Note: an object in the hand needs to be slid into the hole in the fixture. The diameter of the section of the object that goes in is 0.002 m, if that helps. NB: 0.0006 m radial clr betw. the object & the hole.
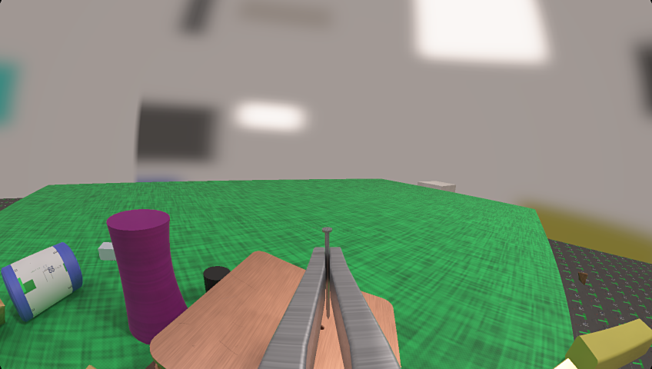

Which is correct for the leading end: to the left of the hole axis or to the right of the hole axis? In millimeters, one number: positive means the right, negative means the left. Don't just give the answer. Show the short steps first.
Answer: Leading end at (328, 319), hole at (321, 327)
Gap along the axis ≈ 8.8 mm
Pushed straight in, it lands at (322, 329)
Its miss has a component of 2.3 px to the right
Scale that way ≈ 1.75 px/mm
Offset = 2.3 / 1.75 = 1.3 mm
=> 1.3

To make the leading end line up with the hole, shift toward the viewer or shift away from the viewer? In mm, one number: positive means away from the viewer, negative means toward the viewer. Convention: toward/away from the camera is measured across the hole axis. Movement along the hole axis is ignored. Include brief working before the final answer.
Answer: Leading end at (328, 319), hole at (321, 327)
Gap along the axis ≈ 8.8 mm
Pushed straight in, it lands at (322, 329)
Its miss has a component of 1.1 px toward the viewer
Scale that way ≈ 1.14 px/mm
Offset = 1.1 / 1.14 = 1.0 mm
=> 1.0

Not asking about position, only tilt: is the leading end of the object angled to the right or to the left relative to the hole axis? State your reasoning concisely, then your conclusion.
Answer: Leading end at (328, 319)
50 mm back along its center line: (327, 239)
If it were straight, that would be at (365, 243)
The difference has a component of 35.6 px to the left
At about 2.19 px/mm, that's 35.6 / 2.19 = 16.3 mm
Its tail end leans asin(16.3 / 50) = 19° that way, so its leading end points to the right
=> right

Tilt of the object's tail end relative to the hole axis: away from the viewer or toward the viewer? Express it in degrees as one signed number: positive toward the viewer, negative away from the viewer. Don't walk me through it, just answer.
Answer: 8
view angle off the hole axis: 47°
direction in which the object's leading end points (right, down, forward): [0.01, 0.98, 0.20]
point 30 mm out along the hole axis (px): (340, 289)
